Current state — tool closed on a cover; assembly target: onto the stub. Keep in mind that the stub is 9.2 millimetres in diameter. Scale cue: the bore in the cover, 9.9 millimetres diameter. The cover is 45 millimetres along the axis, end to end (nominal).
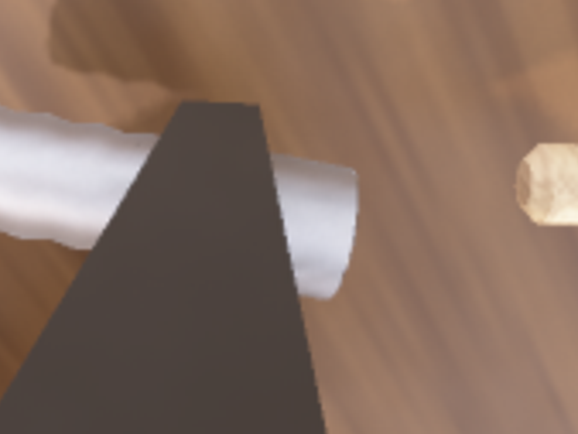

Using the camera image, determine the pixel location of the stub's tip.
[523, 183]

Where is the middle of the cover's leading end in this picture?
[339, 234]

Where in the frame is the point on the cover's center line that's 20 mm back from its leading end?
[170, 201]

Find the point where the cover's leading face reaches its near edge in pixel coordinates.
[355, 237]

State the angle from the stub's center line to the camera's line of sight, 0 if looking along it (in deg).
71

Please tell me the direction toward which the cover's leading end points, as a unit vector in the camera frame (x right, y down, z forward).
[0.98, 0.18, 0.12]

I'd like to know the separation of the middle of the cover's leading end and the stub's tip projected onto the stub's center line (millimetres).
20.5

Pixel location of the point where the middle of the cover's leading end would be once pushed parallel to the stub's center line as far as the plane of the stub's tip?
[513, 237]

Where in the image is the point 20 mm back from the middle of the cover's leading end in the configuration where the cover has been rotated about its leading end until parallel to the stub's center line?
[167, 230]

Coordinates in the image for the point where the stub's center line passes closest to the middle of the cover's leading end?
[344, 179]

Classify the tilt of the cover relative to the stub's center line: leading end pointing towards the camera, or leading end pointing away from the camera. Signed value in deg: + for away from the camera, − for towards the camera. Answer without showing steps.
4

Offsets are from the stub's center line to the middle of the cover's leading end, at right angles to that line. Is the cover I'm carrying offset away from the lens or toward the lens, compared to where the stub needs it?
It's offset away from the lens.

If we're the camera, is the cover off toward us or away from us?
away from us

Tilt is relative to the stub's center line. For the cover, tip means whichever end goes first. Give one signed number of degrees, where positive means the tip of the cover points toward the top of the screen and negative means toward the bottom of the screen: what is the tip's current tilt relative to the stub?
-10

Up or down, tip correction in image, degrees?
Up 10°
